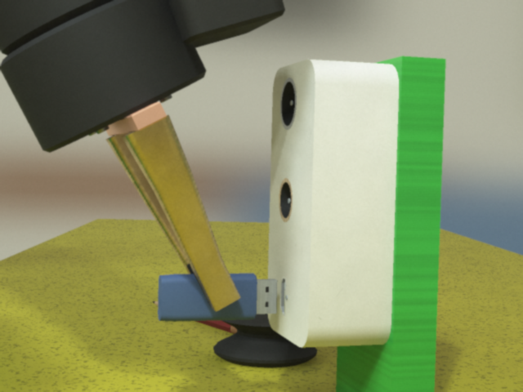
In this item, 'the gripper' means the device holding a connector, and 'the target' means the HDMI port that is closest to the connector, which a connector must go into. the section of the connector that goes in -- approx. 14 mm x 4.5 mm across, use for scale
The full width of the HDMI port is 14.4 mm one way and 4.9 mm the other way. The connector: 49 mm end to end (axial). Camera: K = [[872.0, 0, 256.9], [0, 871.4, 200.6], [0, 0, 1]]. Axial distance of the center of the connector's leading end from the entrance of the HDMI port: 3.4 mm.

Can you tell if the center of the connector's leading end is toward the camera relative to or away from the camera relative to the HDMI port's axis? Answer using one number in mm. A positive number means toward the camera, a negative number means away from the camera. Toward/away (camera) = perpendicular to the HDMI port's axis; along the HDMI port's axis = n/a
0.0

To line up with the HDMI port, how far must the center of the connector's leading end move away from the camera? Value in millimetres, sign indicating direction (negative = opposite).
0.0
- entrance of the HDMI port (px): (283, 295)
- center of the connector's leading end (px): (275, 295)
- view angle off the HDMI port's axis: 72 deg
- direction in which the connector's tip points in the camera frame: [0.96, 0.01, 0.28]
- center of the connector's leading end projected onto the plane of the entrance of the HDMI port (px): (283, 295)
